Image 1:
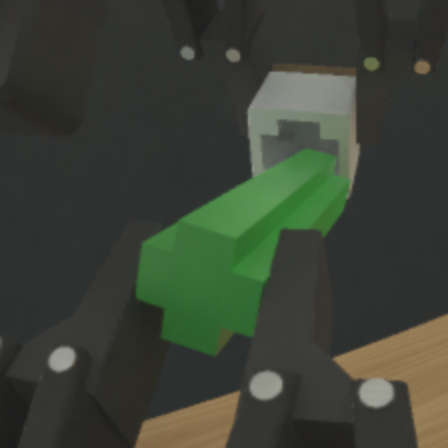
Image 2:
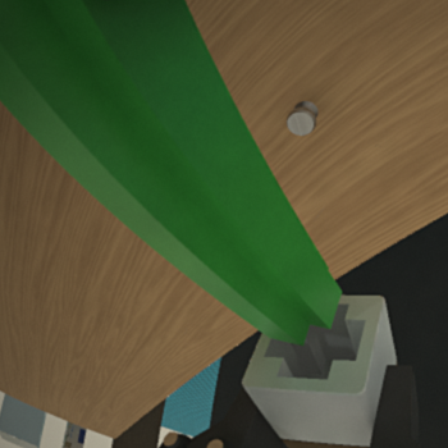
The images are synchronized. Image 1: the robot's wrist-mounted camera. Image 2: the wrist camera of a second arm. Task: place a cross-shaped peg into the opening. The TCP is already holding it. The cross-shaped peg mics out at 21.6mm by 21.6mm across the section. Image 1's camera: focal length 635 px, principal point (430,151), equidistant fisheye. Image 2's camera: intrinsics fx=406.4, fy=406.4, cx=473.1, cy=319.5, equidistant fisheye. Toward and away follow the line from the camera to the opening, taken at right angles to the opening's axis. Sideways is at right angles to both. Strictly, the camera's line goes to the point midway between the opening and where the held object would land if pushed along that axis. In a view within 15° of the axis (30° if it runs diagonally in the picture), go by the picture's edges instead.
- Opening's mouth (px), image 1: (299,155)
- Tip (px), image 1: (313,185)
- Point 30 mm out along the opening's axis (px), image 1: (278,213)
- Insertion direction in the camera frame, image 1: [0.02, -0.53, 0.85]
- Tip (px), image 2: (298,302)
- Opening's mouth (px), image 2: (314,338)
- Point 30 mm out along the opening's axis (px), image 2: (279,239)
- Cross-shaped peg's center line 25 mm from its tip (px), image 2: (258,257)
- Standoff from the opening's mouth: 5.1 mm
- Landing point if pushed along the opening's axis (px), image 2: (303,316)
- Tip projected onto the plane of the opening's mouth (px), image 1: (316,176)
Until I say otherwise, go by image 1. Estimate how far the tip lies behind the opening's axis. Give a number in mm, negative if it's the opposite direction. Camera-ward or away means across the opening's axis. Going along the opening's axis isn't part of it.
5.8
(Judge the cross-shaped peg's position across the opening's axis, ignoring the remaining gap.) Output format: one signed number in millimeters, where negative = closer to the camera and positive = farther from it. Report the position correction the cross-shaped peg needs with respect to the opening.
-5.8
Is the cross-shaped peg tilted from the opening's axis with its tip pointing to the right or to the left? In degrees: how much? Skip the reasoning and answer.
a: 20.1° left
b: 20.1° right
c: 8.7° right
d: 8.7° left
c
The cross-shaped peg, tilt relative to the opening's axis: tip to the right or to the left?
Right
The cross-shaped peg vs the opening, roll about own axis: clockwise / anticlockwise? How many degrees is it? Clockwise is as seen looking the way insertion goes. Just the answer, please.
Clockwise, 10.0°
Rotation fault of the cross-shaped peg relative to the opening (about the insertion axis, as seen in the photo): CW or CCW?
CW
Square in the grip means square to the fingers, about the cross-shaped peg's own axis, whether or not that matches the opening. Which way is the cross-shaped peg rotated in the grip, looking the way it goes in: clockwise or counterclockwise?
clockwise
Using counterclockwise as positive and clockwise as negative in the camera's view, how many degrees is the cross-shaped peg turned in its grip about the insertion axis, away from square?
-13.9°
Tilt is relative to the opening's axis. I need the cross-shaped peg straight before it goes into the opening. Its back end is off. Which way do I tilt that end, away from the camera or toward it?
Away from the camera.
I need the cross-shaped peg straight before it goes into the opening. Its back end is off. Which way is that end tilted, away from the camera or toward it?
Toward the camera.
